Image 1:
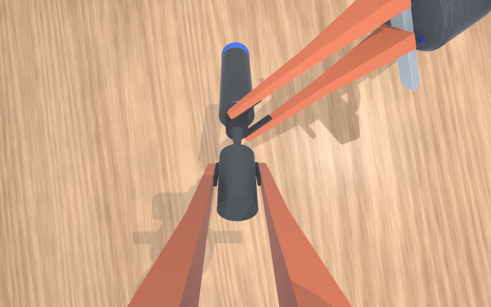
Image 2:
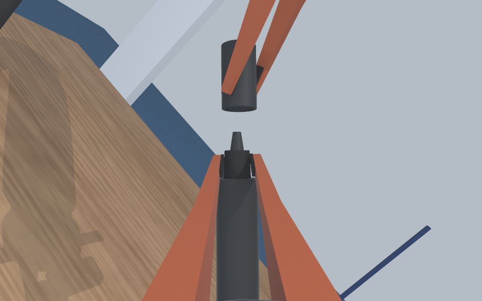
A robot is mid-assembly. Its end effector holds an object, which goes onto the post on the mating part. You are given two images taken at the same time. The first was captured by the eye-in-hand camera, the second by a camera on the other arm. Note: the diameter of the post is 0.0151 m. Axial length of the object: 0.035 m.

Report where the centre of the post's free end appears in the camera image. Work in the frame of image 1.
(237, 142)

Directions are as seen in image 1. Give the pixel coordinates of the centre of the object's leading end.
(236, 156)

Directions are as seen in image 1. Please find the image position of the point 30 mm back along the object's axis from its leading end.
(237, 201)

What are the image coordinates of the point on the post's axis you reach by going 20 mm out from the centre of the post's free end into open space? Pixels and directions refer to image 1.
(237, 168)

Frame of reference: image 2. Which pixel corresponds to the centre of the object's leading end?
(239, 109)

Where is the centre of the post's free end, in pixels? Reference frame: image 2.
(236, 131)

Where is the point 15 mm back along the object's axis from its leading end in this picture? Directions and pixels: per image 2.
(238, 82)

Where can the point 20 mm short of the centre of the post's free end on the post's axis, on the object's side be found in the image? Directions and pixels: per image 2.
(236, 95)

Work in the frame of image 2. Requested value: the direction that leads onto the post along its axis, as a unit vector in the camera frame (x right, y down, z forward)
[0.01, 1.00, -0.03]

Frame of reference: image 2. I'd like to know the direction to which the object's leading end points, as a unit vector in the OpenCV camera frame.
[0.01, 1.00, -0.04]

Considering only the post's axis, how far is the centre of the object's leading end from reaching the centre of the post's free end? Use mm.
12.4 mm

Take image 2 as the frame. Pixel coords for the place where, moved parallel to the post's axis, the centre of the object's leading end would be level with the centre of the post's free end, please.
(239, 131)

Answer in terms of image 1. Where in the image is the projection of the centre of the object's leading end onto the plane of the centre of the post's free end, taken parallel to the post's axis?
(236, 141)
